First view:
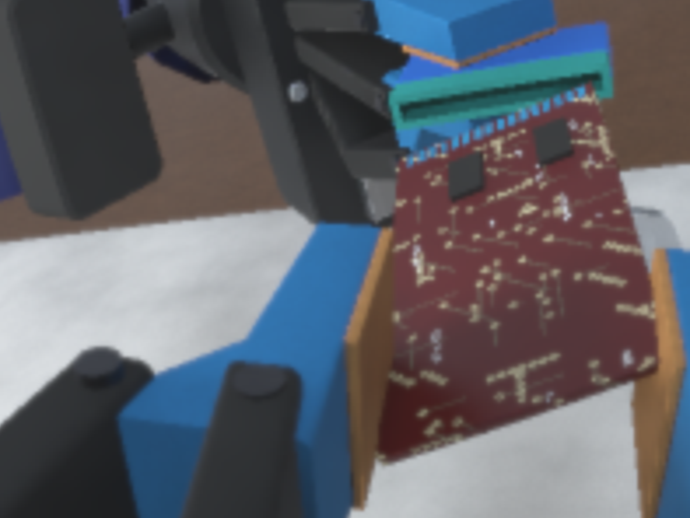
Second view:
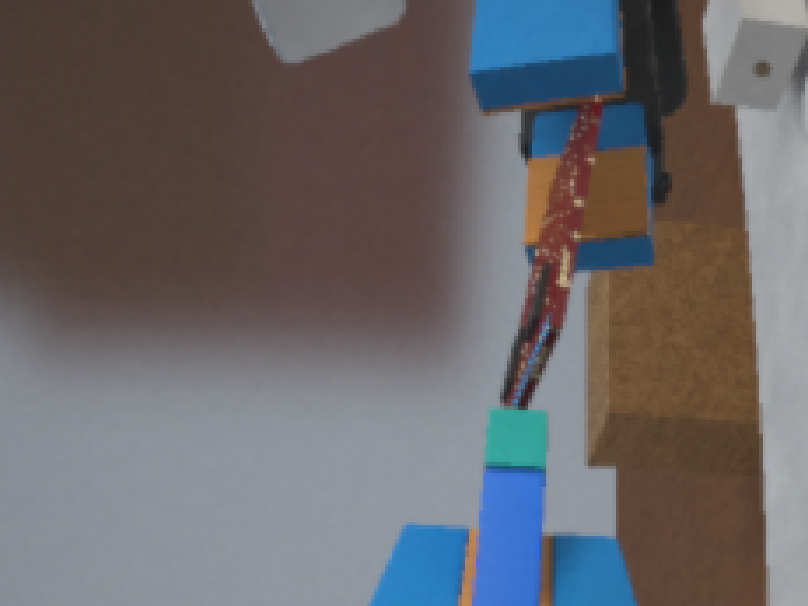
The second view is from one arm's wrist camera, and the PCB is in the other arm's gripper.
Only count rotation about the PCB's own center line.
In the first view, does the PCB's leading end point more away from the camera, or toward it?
away
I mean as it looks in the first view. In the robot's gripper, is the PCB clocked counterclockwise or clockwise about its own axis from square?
counterclockwise
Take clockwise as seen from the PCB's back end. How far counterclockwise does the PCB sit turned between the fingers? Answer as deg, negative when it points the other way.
+26.1
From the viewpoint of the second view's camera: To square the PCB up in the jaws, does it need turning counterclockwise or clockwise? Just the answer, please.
counterclockwise
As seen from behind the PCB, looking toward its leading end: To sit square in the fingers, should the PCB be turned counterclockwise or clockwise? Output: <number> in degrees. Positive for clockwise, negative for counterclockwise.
+26.1
